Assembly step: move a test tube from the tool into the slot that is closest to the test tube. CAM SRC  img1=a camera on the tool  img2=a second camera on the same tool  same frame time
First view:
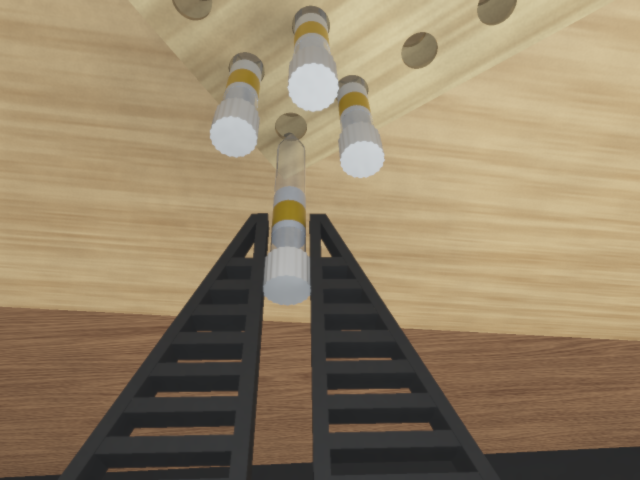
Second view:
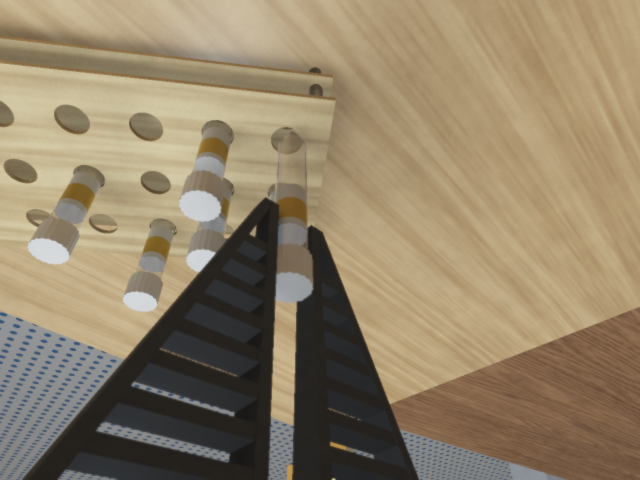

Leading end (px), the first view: (291, 136)
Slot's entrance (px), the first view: (291, 127)
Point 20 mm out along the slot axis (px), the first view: (289, 161)
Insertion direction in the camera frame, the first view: [-0.03, -0.72, 0.69]
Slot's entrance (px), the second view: (286, 141)
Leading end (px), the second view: (292, 134)
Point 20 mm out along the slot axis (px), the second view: (285, 175)
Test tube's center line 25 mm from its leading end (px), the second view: (291, 178)
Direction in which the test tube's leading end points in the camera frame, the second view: [-0.03, -0.72, 0.69]
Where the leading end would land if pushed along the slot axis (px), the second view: (292, 133)
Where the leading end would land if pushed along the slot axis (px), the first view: (291, 136)
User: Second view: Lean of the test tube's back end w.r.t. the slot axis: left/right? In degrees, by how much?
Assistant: 0°
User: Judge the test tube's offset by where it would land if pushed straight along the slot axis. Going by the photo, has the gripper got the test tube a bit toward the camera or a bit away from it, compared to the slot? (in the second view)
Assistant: A bit toward the camera, 3 mm.
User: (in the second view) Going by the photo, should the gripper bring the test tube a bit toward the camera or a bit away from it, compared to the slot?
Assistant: A bit away from the camera, 3 mm.
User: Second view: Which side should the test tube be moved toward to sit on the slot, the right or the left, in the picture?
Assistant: left
